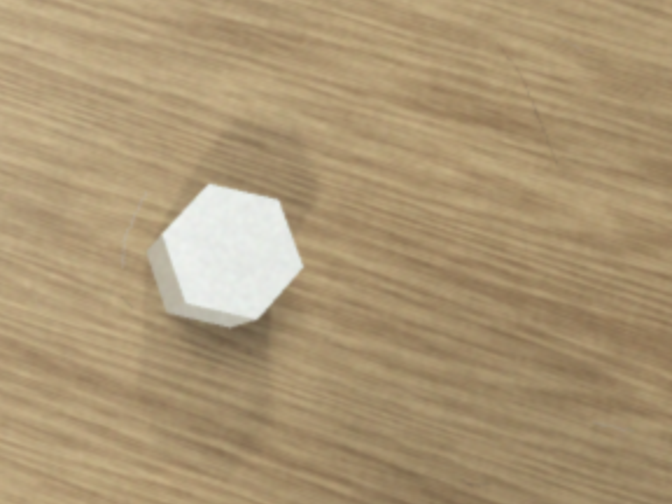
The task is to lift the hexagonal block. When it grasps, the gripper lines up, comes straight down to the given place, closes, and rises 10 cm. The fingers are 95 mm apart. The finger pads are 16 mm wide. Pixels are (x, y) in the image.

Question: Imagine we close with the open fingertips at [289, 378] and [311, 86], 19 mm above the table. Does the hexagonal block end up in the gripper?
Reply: No
